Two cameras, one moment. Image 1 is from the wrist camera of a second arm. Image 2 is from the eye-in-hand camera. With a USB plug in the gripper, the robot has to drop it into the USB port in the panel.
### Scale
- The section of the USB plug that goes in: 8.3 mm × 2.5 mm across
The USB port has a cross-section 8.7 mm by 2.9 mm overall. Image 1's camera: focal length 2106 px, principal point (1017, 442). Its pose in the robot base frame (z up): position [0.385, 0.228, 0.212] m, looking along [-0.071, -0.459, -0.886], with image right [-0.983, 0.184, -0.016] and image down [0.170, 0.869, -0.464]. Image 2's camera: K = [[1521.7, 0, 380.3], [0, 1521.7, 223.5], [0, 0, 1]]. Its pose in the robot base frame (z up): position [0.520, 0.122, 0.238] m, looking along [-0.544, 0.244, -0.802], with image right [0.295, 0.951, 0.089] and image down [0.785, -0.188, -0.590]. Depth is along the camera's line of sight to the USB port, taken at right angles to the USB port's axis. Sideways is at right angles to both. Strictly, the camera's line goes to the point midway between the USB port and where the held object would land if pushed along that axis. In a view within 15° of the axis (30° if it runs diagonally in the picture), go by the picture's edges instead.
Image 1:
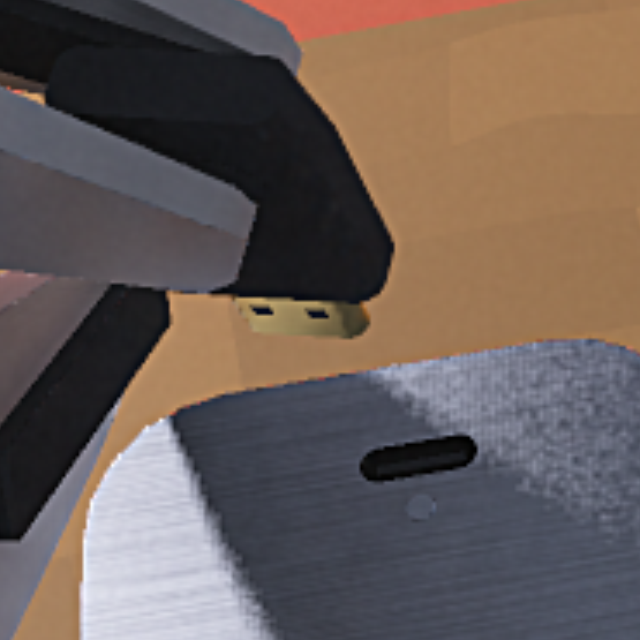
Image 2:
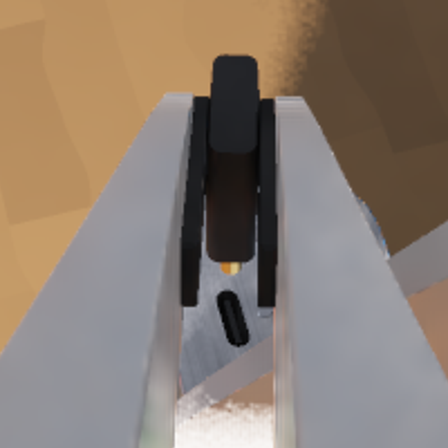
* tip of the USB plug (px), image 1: (310, 321)
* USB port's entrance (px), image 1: (418, 458)
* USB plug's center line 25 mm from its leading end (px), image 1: (170, 92)
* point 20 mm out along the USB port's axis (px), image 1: (337, 319)
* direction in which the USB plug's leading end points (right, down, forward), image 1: [0.02, 0.46, 0.89]
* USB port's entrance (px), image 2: (232, 318)
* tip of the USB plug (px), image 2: (231, 246)
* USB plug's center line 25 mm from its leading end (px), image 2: (234, 107)
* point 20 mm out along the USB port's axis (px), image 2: (234, 225)
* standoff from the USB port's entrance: 19.0 mm
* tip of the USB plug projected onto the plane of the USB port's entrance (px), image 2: (230, 333)
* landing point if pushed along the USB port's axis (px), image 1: (389, 452)

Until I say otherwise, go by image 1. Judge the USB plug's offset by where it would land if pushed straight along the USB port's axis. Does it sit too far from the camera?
Yes.

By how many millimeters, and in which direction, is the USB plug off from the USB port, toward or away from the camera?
1.6 mm away from the camera

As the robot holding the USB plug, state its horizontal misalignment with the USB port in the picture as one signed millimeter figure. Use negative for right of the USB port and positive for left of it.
+1.6 mm

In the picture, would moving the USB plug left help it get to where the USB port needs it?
No

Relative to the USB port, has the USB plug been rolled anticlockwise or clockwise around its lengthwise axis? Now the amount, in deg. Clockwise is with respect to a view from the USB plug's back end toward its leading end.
clockwise, 15°

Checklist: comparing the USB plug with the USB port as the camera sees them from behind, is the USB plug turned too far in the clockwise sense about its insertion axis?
Yes
